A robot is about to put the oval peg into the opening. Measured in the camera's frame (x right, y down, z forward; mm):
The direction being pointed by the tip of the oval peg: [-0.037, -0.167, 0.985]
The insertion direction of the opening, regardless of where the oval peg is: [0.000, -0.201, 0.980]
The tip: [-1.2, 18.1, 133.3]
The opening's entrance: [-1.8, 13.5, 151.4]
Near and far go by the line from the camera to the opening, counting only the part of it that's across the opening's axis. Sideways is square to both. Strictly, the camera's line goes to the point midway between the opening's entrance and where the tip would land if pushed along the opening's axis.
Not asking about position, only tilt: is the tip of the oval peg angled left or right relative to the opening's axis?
left

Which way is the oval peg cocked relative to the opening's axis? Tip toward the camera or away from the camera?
away

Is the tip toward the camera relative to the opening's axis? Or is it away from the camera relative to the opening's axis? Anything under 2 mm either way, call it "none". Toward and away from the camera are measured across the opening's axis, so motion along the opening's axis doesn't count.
none

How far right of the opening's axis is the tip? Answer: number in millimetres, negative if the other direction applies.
1
